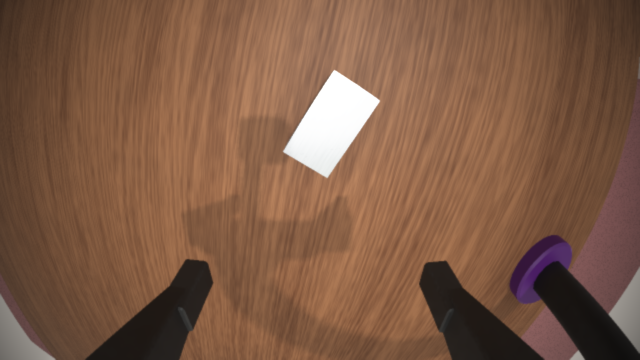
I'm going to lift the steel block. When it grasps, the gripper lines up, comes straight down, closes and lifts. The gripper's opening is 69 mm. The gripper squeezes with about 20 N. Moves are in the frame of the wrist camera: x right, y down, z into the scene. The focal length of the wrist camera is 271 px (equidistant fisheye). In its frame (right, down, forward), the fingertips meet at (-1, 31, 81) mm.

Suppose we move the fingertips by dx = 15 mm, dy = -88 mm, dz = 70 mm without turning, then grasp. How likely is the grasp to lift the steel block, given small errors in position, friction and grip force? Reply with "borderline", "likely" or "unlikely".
unlikely

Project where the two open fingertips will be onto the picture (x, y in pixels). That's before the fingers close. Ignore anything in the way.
(284, 82) and (400, 85)

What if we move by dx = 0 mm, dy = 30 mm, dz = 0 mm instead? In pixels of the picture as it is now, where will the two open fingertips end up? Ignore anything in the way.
(221, 348) and (411, 348)

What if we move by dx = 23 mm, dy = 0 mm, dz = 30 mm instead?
(289, 252) and (443, 248)

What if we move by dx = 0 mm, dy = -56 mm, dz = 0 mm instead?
(210, 99) and (422, 101)

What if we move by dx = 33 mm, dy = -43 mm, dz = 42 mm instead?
(313, 153) and (452, 156)

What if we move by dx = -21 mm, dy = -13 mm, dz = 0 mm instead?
(156, 230) and (361, 238)

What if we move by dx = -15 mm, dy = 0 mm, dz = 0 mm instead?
(172, 268) and (377, 276)

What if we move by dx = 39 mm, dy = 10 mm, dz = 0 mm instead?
(328, 305) and (506, 286)

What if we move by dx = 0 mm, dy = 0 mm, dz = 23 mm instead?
(232, 254) and (401, 255)
